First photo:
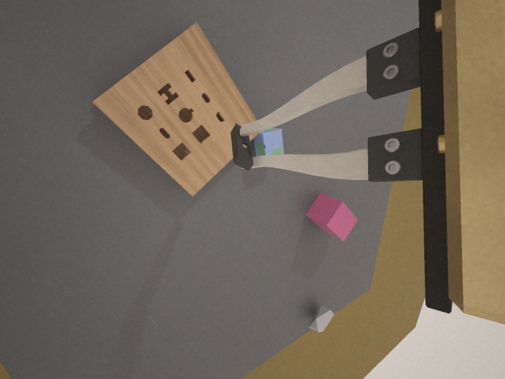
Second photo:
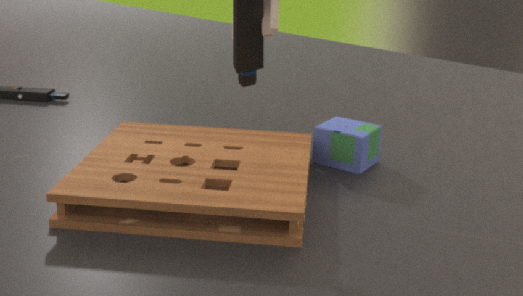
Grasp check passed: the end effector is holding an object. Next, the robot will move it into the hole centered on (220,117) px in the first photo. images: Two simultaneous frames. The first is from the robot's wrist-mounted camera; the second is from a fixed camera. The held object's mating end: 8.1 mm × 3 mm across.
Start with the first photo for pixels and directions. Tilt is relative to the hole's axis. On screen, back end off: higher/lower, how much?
Lower, 22°

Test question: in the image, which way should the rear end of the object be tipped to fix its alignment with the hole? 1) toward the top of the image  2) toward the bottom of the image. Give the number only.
1

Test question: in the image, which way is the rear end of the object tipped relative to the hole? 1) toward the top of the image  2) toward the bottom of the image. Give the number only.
2

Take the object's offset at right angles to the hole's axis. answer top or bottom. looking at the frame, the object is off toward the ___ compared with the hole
bottom

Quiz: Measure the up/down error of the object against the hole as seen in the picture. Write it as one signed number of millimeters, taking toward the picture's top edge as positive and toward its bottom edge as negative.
-6.4 mm

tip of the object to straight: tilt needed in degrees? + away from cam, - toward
-23°

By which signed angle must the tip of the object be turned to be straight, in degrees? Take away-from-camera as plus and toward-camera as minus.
-23°

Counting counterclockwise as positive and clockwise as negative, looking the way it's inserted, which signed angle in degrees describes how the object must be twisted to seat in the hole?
-24°

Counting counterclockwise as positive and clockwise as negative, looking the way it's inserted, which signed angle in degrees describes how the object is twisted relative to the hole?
24°

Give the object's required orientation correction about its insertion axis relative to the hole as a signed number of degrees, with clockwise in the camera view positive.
24°

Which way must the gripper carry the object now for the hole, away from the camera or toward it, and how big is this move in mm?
Toward the camera, 2.5 mm.
